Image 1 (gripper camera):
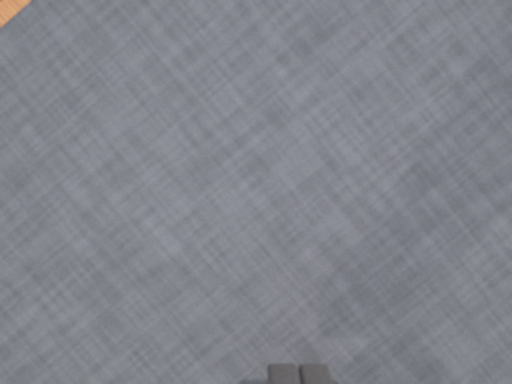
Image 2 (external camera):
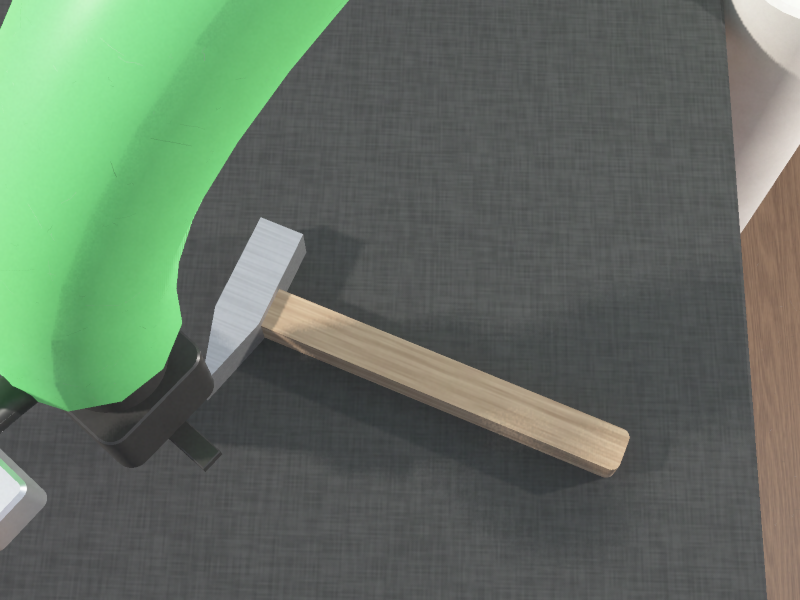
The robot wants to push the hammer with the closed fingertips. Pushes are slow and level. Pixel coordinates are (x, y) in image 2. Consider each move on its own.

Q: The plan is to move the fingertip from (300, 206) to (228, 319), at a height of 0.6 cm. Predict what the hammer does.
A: It slides, and turns counterclockwise by about 25° (seen from above).

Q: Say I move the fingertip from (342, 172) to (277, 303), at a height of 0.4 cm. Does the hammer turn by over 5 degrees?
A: No.

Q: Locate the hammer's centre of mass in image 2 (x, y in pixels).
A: (274, 307)

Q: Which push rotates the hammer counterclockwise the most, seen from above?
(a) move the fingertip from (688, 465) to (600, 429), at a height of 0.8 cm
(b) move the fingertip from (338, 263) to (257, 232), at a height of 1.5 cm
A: (b)

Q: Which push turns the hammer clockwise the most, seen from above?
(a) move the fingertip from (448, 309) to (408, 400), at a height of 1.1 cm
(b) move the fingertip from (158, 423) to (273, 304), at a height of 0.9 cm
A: (a)

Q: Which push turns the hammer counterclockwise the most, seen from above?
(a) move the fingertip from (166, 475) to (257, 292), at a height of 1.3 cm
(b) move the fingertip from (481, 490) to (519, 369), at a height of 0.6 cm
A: (b)
